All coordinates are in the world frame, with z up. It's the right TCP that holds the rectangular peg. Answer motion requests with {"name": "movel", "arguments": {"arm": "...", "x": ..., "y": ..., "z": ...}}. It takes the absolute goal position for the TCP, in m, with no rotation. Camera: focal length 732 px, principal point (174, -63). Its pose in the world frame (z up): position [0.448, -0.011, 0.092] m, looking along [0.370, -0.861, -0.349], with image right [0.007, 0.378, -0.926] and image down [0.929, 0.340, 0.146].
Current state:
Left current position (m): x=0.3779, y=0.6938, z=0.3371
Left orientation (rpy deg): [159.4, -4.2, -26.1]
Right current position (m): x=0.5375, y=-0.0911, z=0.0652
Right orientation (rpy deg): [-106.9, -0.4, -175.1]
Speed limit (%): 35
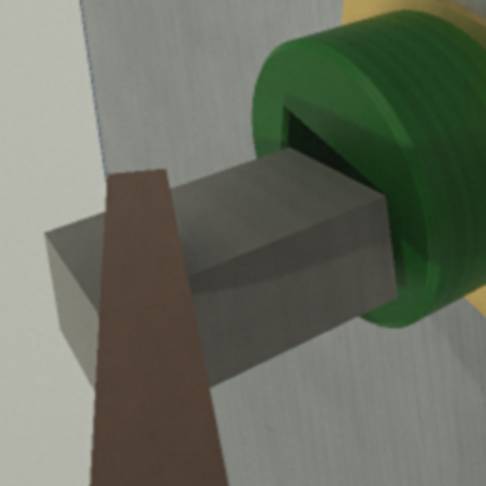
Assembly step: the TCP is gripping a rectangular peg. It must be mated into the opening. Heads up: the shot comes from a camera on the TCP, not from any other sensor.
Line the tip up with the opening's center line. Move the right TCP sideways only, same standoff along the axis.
{"name": "movel", "arguments": {"arm": "right", "x": 0.5380, "y": -0.0976, "z": 0.0658}}
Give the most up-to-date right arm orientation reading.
[-106.9, -0.4, -175.1]
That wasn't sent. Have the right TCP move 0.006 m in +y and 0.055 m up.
{"name": "movel", "arguments": {"arm": "right", "x": 0.5375, "y": -0.0851, "z": 0.1202}}
